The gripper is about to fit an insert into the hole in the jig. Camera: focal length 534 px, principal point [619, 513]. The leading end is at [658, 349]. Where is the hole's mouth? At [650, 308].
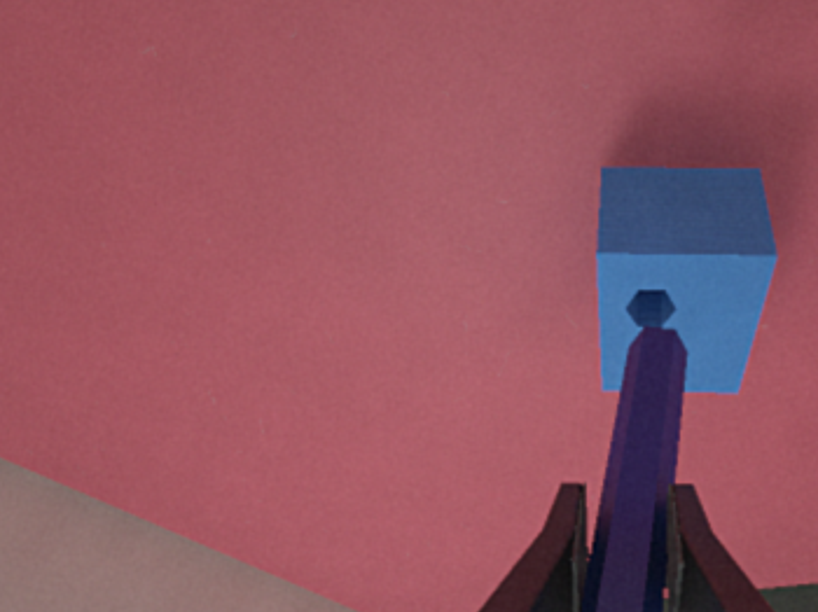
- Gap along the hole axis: 38.0 mm
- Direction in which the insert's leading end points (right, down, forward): [0.13, -0.83, 0.54]
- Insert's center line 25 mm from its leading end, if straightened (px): [659, 410]
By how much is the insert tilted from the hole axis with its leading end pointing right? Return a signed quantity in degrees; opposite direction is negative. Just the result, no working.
+7
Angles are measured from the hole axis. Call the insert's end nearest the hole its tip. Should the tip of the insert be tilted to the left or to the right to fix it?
The tip should be tilted to the left.
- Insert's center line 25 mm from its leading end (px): [650, 405]
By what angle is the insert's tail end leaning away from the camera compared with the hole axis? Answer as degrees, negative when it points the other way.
-4
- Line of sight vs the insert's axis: 40°
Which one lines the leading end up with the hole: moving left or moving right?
Left
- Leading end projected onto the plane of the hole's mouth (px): [655, 271]
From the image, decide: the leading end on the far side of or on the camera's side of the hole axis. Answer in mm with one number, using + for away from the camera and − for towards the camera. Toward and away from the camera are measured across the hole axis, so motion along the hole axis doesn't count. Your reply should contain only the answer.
-16.0
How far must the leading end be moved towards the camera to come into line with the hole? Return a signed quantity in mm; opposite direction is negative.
-16.0
